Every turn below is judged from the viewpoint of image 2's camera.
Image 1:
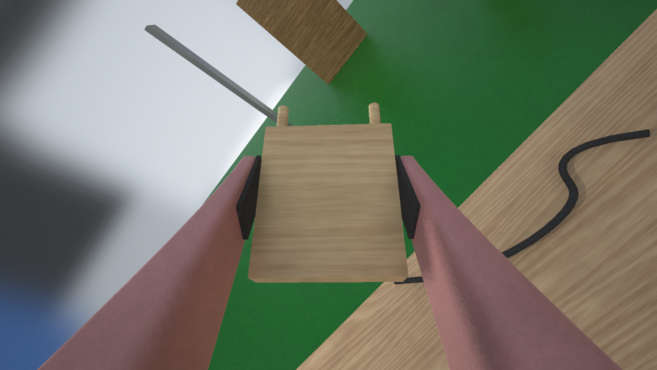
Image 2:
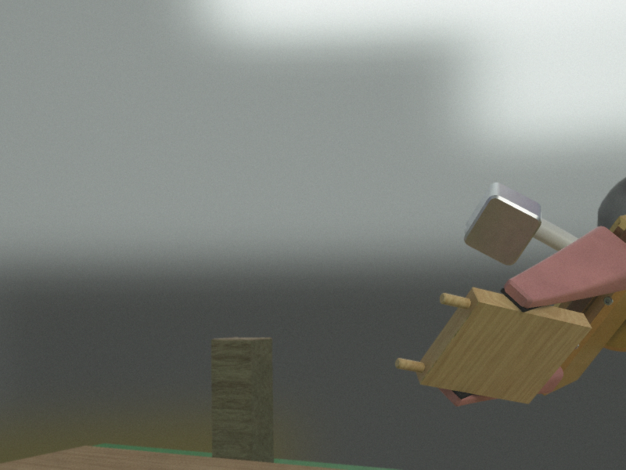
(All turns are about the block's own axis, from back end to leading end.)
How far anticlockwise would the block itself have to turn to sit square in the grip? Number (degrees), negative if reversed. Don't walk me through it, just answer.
3
